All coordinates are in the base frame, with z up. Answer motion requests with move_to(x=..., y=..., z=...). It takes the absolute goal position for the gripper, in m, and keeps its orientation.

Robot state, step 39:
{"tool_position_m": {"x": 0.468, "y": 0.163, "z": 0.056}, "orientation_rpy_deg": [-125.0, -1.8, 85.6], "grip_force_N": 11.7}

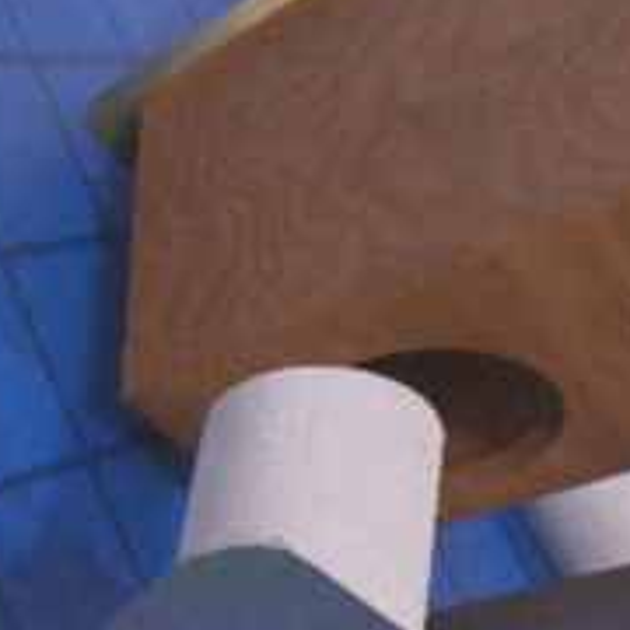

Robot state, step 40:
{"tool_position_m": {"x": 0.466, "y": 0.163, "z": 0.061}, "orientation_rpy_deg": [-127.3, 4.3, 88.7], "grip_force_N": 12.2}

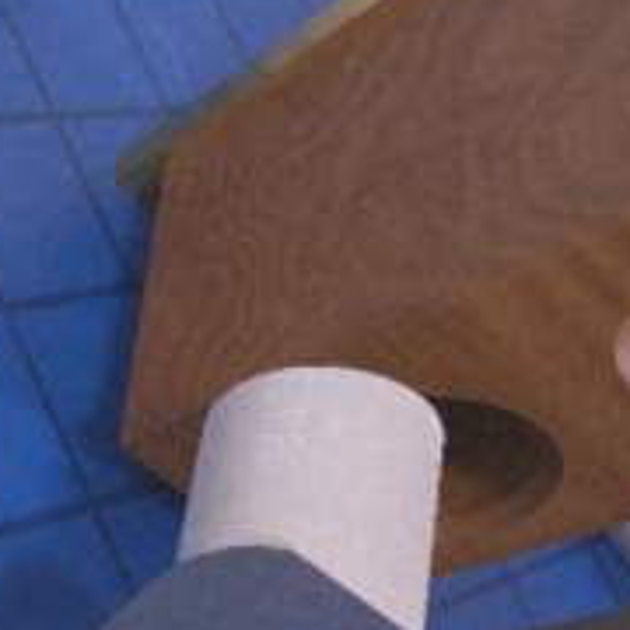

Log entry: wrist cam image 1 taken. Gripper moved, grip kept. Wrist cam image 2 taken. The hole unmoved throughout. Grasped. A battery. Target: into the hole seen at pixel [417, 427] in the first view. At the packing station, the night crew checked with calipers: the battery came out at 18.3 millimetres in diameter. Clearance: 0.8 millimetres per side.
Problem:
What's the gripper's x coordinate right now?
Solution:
0.466

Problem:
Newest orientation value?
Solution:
[-127.3, 4.3, 88.7]
